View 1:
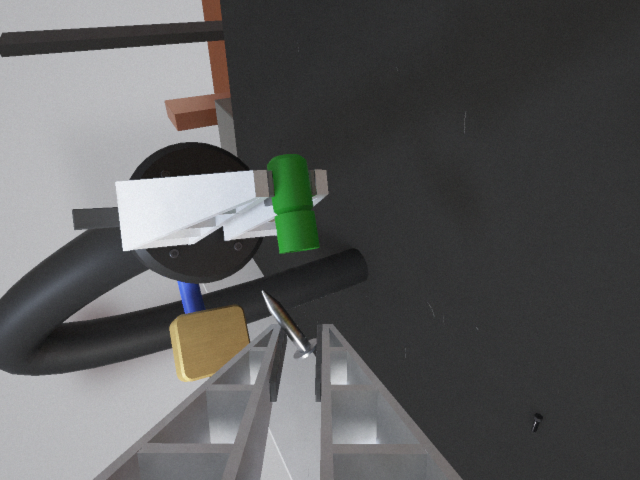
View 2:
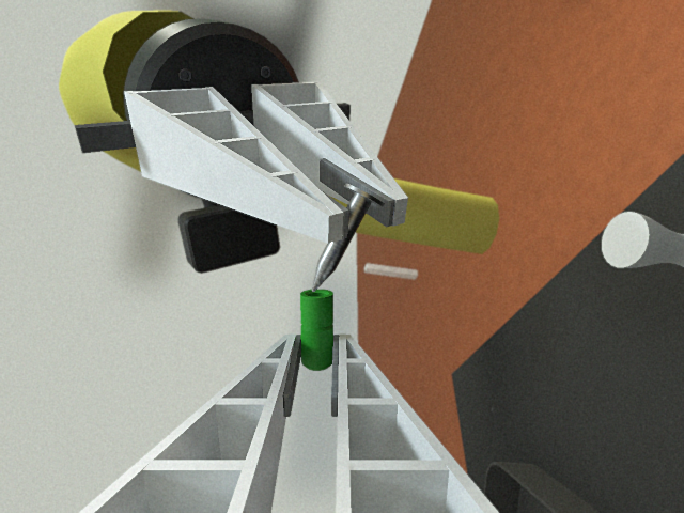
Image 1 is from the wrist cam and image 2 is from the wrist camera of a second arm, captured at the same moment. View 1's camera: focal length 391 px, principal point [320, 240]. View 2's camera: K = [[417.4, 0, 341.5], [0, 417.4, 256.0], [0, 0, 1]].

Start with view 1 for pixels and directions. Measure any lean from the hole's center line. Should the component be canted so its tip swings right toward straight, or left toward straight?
Right

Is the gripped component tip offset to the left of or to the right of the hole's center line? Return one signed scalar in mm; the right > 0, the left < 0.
-14

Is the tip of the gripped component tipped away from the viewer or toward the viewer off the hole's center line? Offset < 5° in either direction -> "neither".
Toward

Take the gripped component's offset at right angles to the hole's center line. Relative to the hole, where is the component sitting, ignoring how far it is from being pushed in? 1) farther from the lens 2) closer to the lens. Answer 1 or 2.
1

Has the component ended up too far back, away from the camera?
Yes

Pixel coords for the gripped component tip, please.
[262, 290]

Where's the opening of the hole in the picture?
[299, 250]

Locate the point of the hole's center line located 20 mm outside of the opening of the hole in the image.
[309, 316]

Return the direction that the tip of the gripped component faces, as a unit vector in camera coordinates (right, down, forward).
[-0.57, -0.81, -0.12]

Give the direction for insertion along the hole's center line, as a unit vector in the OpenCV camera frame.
[-0.15, -0.99, 0.06]

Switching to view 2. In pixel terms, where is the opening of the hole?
[316, 293]

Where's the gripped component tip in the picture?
[312, 291]

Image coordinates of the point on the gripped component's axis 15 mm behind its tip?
[338, 243]

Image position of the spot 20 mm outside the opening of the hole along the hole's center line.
[316, 239]

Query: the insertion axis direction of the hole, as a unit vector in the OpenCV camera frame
[0.00, 0.98, 0.19]

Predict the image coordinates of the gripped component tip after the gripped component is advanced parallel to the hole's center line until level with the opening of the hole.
[313, 331]

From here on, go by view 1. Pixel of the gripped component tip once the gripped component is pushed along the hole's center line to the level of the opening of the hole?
[258, 260]

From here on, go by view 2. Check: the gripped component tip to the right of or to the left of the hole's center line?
Left

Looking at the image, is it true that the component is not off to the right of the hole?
Yes
